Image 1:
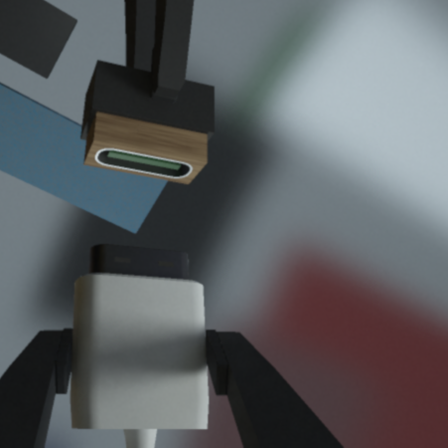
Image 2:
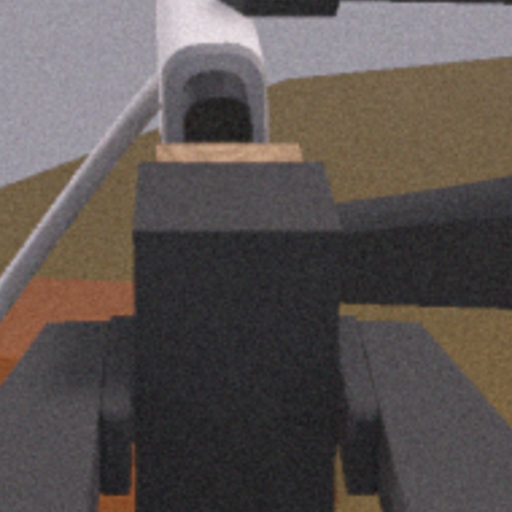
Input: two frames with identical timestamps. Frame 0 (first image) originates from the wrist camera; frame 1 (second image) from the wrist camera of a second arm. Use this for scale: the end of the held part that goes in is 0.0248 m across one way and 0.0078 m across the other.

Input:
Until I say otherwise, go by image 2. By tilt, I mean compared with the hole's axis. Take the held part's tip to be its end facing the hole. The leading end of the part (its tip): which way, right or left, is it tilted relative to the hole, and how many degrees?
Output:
Right, 2°
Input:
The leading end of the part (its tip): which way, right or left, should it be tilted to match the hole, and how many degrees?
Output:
Left, 2°
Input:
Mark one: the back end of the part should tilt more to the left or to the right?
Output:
right
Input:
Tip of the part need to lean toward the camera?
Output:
Yes
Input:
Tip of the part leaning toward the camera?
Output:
No
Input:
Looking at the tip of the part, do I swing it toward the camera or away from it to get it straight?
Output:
Toward
